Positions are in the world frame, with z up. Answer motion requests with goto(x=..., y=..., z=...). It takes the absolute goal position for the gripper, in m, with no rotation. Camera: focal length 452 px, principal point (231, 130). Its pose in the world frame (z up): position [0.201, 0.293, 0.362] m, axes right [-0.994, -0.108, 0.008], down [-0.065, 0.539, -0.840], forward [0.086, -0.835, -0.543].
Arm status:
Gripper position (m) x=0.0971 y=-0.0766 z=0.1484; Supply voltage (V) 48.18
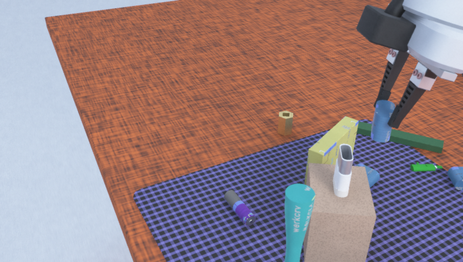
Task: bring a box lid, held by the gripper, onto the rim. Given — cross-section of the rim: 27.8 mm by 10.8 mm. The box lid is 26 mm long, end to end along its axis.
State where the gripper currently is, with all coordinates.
x=0.0971 y=-0.0766 z=0.1484
